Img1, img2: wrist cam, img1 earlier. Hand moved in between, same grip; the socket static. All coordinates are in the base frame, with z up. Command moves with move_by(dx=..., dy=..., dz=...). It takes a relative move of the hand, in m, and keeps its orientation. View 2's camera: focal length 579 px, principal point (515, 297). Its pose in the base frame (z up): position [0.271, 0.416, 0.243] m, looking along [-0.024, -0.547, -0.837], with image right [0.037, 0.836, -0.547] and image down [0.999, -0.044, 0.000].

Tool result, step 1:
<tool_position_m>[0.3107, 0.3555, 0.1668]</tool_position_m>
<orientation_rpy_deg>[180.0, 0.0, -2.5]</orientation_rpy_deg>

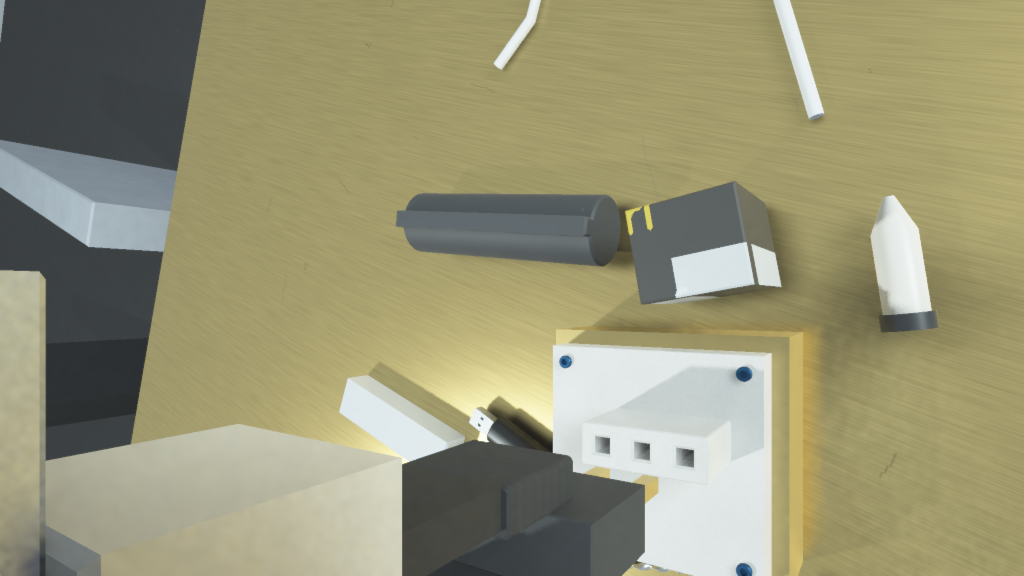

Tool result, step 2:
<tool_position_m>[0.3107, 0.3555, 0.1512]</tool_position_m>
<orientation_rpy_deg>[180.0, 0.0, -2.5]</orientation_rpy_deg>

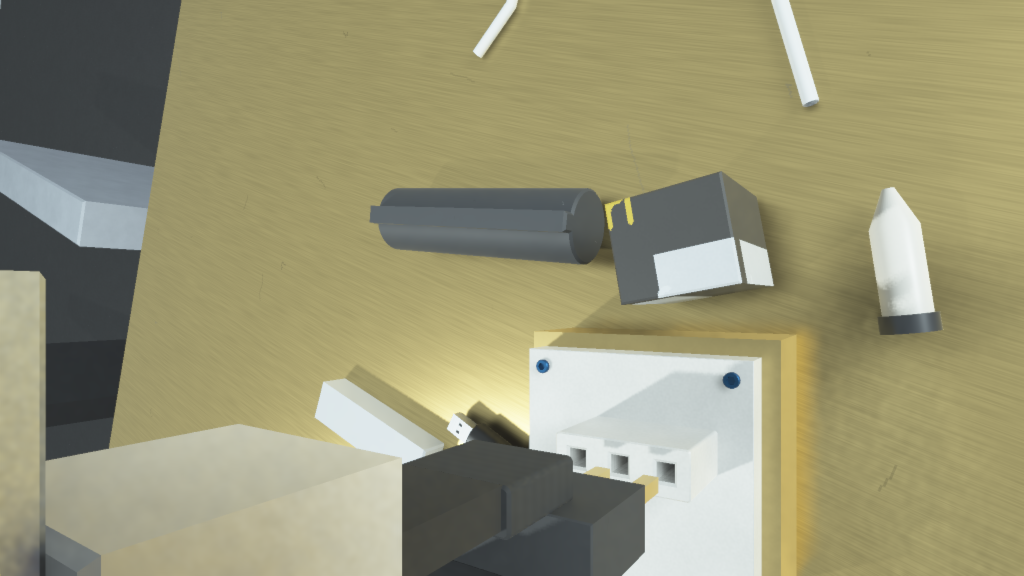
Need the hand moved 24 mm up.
move_by(dx=0.0000, dy=0.0000, dz=0.0240)

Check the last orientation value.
[180.0, 0.0, -2.5]

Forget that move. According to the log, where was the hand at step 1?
[0.3107, 0.3555, 0.1668]

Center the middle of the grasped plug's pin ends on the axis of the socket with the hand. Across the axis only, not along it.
move_by(dx=0.0000, dy=0.0000, dz=0.0000)
